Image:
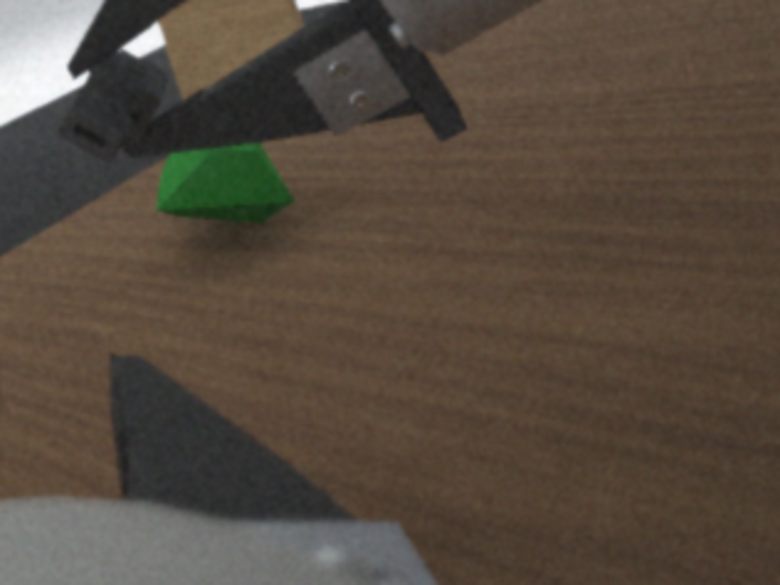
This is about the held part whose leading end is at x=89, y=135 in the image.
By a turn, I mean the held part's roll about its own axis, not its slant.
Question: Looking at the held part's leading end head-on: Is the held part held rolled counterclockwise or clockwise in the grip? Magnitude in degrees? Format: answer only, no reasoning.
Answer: counterclockwise, 28°
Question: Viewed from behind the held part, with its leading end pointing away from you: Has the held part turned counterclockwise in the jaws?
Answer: no
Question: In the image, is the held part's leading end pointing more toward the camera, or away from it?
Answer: toward
